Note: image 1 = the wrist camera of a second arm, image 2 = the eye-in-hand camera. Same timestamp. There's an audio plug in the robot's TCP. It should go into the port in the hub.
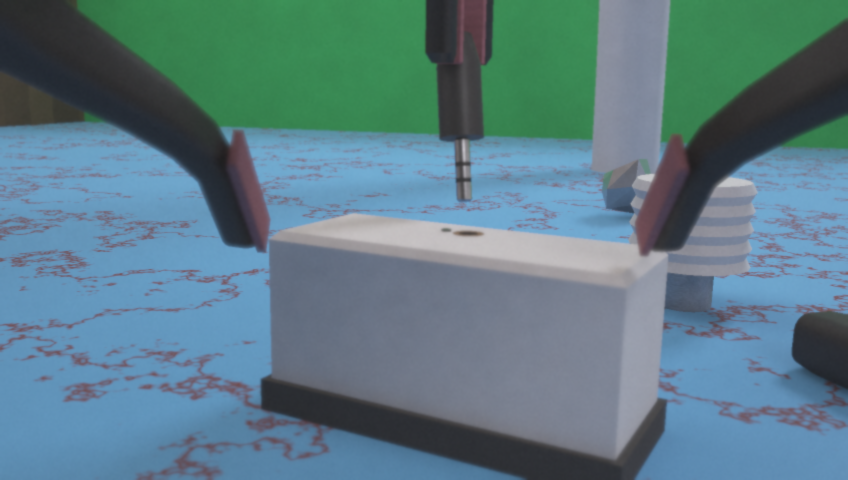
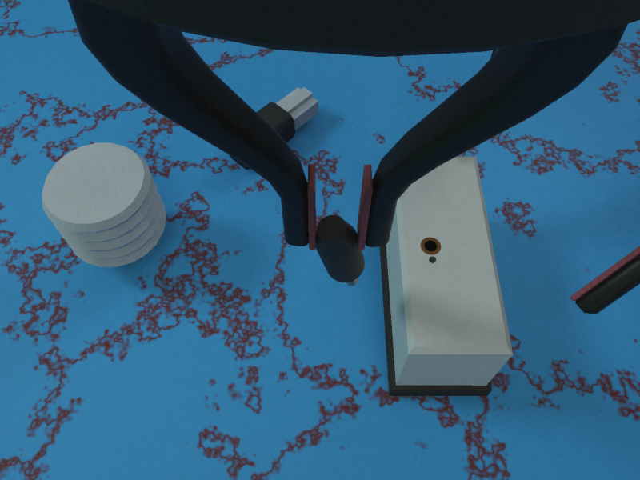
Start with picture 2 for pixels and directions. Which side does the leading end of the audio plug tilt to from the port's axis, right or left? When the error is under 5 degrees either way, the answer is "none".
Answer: right
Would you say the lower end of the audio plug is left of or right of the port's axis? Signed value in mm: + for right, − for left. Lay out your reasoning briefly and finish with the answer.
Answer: Leading end at [351, 280], port at [430, 246]
Gap along the axis ≈ 2.1 mm
Pushed straight in, it lands at [351, 284]
Its miss has a component of 68.5 px left
Scale that way ≈ 3.54 px/mm
Offset = 68.5 / 3.54 = 19.4 mm
Answer: -19.4
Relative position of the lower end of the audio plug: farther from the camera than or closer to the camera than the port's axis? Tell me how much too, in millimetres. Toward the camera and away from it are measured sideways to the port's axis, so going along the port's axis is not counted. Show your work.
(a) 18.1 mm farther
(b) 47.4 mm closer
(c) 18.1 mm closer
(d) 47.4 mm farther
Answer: Picture 2: leading end at [351, 280], port at [430, 246]
Picture 1: leading end at [464, 201], port at [468, 233]
Let g be the gap along the axis, d the offset away from picture 2's camera, and s the offset to the right in picture 2
s ≈ -19.3 mm
In picture 2 it looks -15.8 mm out along the axis: 0.54 g + 0.84 d + 0.09 s = -15.8
In picture 1 it looks 6.9 mm out along the axis: 0.98 g - 0.12 d - 0.14 s = 6.9
Solving: g = 2.1 mm, d = -18.1 mm
Answer: c
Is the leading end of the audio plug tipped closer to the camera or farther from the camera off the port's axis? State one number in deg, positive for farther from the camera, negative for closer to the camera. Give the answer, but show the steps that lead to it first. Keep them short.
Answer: Leading end at [351, 280]
30 mm back along its center line: [336, 240]
If it were straight, that would be at [358, 220]
The difference has a component of 22.4 px closer to the camera
At about 3.72 px/mm, that's 22.4 / 3.72 = 6.0 mm
Its back end leans asin(6.0 / 30) = 12° that way, so its leading end points farther from the camera
Answer: +12
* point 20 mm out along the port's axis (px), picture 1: [471, 125]
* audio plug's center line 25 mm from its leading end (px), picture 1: [459, 88]
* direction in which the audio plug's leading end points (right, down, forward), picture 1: [0.04, 1.00, -0.04]
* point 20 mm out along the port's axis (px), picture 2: [444, 206]
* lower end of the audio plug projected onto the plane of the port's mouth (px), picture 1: [464, 211]
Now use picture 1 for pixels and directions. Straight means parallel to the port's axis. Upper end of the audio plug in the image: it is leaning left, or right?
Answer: left
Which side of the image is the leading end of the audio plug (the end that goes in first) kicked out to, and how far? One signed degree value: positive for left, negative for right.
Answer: -4°
